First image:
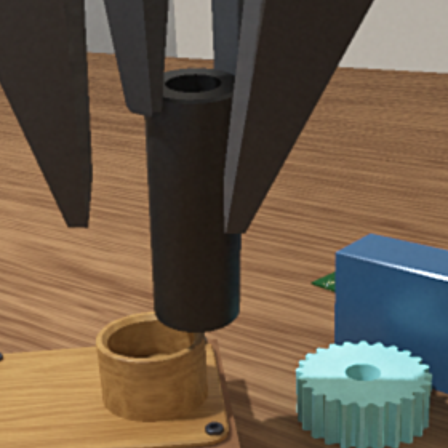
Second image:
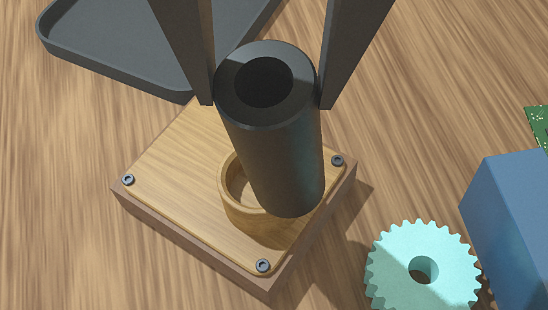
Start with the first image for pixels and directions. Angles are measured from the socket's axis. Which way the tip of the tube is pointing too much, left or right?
It points too much to the left.
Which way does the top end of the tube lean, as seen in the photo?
Right
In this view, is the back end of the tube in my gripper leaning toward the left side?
No
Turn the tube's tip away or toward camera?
toward
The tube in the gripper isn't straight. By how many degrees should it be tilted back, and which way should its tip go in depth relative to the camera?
8.3°, tip toward the camera
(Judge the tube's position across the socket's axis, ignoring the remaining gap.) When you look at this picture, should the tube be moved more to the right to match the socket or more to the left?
left
